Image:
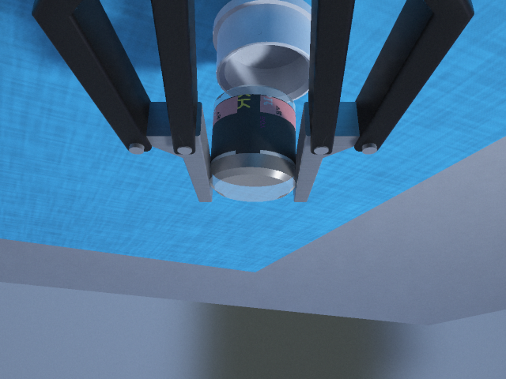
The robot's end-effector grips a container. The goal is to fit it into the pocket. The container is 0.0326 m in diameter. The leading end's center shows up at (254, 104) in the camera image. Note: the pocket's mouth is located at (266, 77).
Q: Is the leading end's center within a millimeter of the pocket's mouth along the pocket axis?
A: no

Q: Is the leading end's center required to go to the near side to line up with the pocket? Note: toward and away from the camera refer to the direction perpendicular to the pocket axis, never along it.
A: yes

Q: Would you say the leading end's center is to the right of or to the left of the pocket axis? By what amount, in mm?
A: 4.9 mm left

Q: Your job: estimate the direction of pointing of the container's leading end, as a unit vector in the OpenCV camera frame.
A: [0.03, -0.93, 0.36]

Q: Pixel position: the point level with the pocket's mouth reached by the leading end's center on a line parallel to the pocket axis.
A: (254, 88)

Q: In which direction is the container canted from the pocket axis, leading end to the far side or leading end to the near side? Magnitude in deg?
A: 3.7 deg to the near side

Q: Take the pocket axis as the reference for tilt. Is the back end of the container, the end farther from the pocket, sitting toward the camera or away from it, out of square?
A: Away from it

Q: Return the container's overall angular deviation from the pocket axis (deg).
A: 3.9
